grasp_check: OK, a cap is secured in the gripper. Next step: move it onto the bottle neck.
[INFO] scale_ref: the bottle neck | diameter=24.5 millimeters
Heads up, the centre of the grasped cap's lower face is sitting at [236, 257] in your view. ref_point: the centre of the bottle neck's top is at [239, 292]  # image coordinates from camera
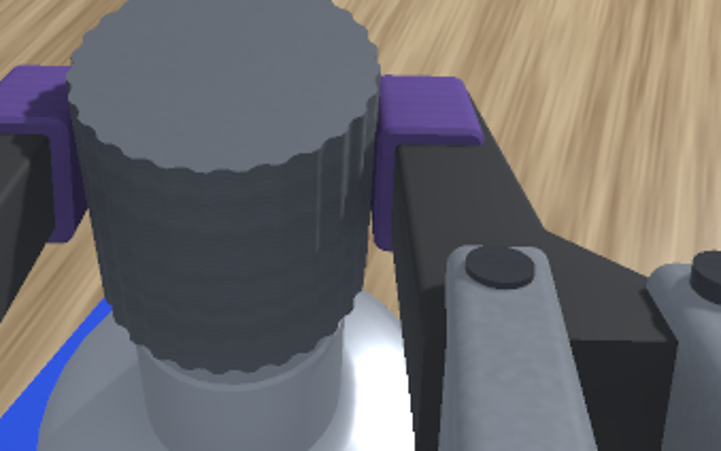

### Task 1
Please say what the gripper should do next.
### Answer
It's lined up and straight, so push it straight on.
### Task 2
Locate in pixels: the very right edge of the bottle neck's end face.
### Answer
[340, 283]
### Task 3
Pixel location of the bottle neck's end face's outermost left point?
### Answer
[135, 301]
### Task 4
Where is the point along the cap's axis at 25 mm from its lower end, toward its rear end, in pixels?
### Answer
[227, 83]
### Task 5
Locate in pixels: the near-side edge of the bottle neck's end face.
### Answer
[244, 383]
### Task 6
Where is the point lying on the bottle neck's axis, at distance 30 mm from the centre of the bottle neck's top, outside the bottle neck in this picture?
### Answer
[229, 91]
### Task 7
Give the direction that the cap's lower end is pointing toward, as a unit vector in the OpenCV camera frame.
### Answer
[-0.04, 0.81, 0.58]
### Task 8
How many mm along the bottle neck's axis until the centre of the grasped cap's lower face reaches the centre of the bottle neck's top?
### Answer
6.1 mm
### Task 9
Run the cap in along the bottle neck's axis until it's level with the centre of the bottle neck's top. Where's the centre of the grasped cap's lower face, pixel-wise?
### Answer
[237, 292]
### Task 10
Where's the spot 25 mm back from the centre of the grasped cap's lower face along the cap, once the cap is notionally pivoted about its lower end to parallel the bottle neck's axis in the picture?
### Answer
[227, 83]
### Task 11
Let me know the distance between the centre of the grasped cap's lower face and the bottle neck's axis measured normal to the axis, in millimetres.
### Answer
0.2 mm
